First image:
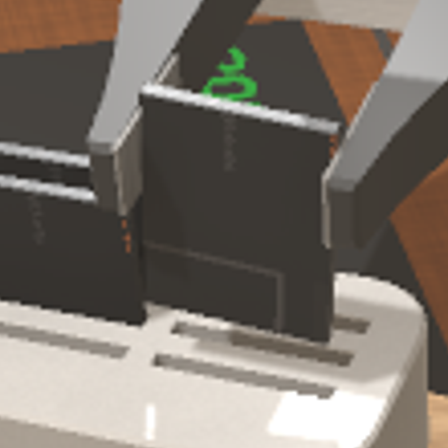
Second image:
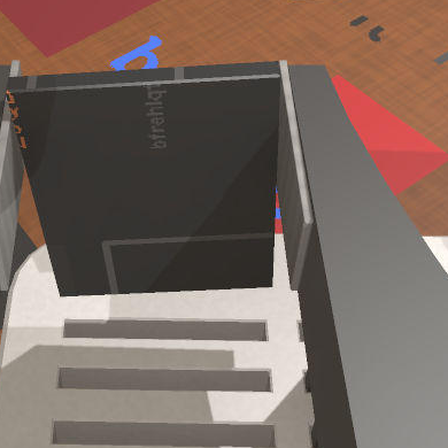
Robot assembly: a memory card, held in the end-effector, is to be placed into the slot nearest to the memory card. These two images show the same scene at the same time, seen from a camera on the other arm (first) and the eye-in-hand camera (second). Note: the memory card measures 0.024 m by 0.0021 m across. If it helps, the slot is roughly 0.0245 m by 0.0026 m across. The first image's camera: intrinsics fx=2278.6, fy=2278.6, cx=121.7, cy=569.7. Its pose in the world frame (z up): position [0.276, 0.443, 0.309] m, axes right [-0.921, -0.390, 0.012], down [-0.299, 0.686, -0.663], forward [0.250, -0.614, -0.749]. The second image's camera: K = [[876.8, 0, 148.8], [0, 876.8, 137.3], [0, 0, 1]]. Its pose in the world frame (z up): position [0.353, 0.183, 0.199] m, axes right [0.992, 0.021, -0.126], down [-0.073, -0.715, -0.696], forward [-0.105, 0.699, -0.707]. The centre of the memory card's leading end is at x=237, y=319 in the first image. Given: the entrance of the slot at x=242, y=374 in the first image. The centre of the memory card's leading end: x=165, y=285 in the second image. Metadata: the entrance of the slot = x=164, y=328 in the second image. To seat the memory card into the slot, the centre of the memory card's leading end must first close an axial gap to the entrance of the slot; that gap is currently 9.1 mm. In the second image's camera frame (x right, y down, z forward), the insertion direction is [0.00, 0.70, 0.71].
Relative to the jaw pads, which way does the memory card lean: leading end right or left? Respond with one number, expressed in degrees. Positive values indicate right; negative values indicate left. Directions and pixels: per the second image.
+5
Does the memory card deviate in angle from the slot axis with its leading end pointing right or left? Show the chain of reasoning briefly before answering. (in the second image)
Leading end at x=165, y=285
30 mm back along its center line: x=143, y=92
If it were straight, that would be at x=170, y=90
The difference has a component of 26.5 px left
At about 11.21 px/mm, that's 26.5 / 11.21 = 2.4 mm
Its back end leans asin(2.4 / 30) = 5° that way, so its leading end points right
=> right
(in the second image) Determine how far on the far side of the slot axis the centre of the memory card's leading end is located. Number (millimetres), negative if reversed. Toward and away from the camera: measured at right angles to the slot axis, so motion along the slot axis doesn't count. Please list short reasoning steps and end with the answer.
The second image: leading end at x=165, y=285, slot at x=164, y=328
The first image: leading end at x=237, y=319, slot at x=242, y=374
Let g be the gap along the axis, d the offset away from the second image's camera, and s the offset to the right in the second image
s ≈ 0.0 mm
In the second image it looks 4.8 mm out along the axis: 0.53 g + 0.85 d = 4.8
In the first image it looks 6.9 mm out along the axis: 0.76 g - 0.59 d + 0.27 s = 6.9
Solving: g = 9.1 mm, d = 0.0 mm
=> 0.0
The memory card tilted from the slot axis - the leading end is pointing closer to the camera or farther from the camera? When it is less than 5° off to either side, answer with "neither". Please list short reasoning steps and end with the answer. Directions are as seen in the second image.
Leading end at x=165, y=285
30 mm back along its center line: x=143, y=92
If it were straight, that would be at x=170, y=90
The difference has a component of 1.4 px closer to the camera
At about 7.6 px/mm, that's 1.4 / 7.6 = 0.2 mm
Its back end leans asin(0.2 / 30) = 0° that way
=> neither
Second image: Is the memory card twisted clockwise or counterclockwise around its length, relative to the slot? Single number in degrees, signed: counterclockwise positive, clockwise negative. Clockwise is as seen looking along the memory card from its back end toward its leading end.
+1
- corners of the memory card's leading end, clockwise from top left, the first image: x=151, y=293, x=332, y=336, x=326, y=346, x=145, y=303
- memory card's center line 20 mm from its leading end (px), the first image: x=239, y=191
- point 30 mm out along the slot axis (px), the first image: x=225, y=183
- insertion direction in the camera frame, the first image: [0.10, 0.70, 0.71]
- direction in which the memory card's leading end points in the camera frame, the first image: [0.03, 0.68, 0.73]
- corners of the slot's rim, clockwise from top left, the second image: x=64, y=317, x=265, y=321, x=266, y=339, x=62, y=336
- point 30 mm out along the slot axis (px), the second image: x=168, y=159
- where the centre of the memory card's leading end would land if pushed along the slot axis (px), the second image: x=164, y=328
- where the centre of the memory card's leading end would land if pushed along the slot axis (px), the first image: x=242, y=374
